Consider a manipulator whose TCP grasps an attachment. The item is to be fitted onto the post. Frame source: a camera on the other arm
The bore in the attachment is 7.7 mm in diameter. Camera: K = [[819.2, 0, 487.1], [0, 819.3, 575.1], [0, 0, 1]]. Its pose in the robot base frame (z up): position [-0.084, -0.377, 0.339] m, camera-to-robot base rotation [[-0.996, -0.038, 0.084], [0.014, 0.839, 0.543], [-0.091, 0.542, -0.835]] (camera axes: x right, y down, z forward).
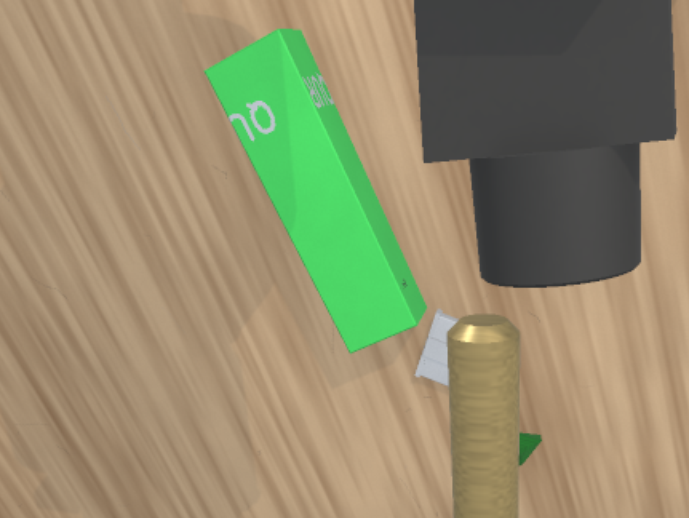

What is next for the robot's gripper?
Swing the attachment's rear end 5° to the right, pivoting on its leading end. Move the attachment 7.4 mm to the left and 1.0 mm further from the camera. Then slide it straight on.
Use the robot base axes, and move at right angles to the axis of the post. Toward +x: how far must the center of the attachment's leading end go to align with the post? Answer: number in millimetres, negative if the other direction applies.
+7.4
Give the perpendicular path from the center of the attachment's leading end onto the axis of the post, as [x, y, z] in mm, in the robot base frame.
[7.4, 0.0, -0.6]
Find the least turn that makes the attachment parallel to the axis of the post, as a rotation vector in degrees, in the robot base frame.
[0, 0, -5]
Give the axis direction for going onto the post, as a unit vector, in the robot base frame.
[0.00, 1.00, 0.03]
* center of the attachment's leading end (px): (559, 270)
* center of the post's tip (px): (483, 319)
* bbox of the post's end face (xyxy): [458, 313, 507, 326]
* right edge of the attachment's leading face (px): (640, 262)
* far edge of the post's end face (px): (484, 313)
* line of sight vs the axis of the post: 76°
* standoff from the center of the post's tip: 4.8 mm
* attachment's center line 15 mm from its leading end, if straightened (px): (565, 86)
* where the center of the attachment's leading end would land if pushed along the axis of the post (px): (558, 322)
